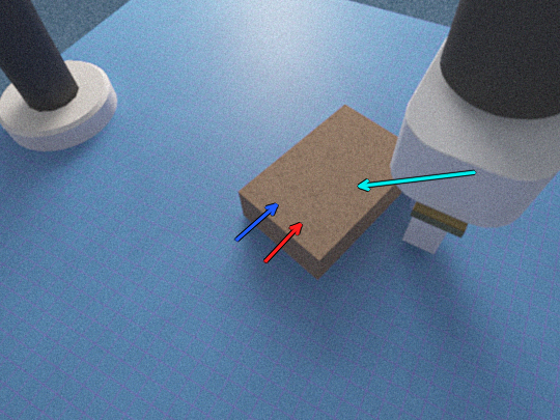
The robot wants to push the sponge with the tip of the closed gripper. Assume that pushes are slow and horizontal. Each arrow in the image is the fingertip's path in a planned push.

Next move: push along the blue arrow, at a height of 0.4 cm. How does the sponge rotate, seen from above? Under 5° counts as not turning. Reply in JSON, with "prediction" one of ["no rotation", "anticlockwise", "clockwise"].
{"prediction": "clockwise"}
